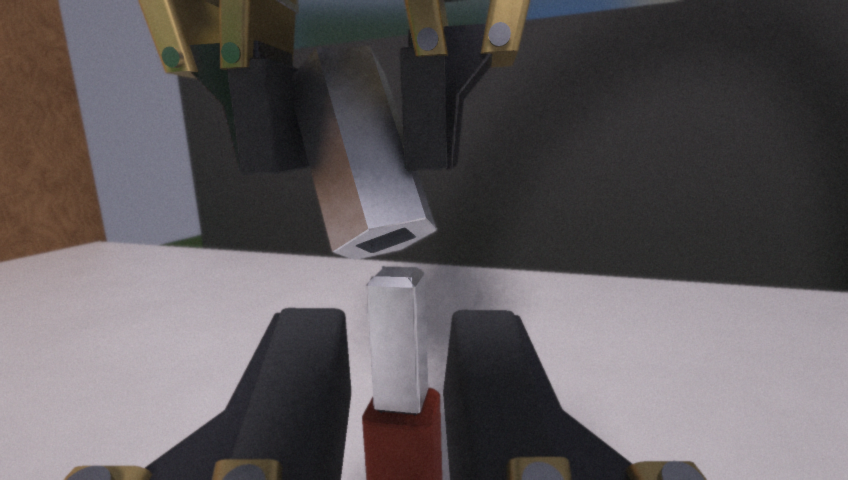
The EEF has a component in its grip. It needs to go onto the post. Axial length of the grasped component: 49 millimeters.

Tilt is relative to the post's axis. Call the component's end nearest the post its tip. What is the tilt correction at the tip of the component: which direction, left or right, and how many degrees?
Left, 13°
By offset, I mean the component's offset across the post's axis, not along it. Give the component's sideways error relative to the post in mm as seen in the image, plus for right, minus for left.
-1.8 mm
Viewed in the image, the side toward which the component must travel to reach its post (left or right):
Right
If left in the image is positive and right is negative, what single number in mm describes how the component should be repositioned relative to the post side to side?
-1.8 mm
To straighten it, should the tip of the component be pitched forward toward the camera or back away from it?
The tip should be pitched back away from the camera.
